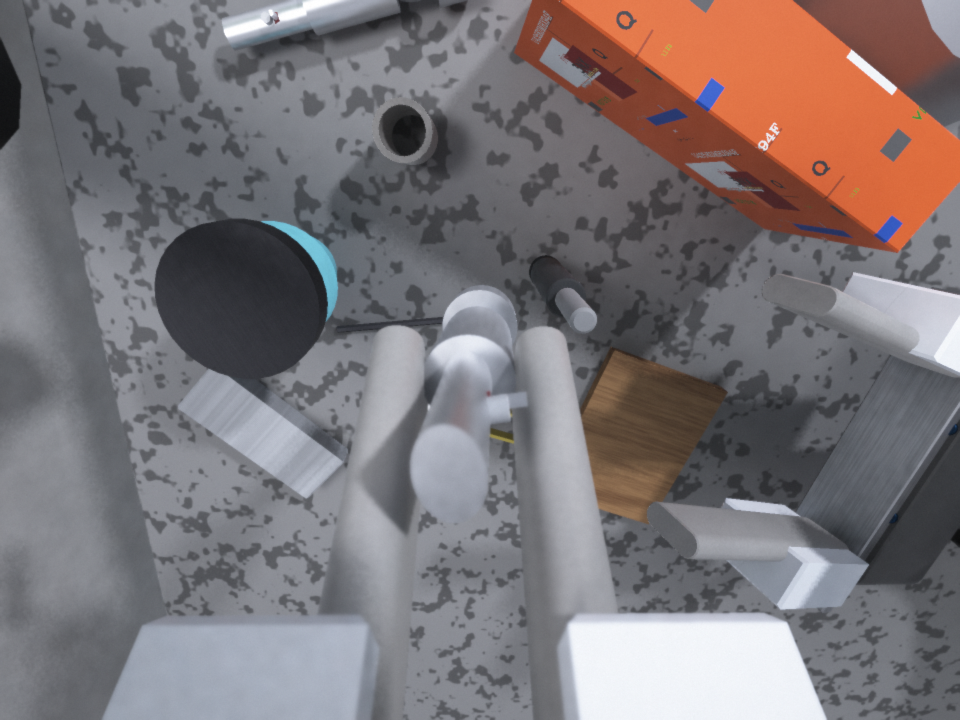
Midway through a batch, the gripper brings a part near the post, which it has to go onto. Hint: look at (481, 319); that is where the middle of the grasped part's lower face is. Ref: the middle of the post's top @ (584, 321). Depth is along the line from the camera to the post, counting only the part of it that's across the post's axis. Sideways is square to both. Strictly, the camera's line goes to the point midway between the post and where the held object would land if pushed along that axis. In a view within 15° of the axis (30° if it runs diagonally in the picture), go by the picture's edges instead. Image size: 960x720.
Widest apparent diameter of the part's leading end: 68 px
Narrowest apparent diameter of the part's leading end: 67 px
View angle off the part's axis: 9.7°
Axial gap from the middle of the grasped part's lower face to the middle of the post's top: 9 mm
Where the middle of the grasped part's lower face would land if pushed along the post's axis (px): (480, 310)
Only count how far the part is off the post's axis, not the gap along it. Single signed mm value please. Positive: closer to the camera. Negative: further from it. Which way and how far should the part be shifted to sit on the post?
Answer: -15
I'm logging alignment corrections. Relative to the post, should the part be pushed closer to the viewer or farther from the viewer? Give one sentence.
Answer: It should be pushed farther from the viewer.
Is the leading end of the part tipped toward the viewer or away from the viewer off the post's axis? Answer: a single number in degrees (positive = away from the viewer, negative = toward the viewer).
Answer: 7.0
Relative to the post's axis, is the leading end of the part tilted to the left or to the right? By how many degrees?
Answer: Right, 0.2°
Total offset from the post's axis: 30 mm
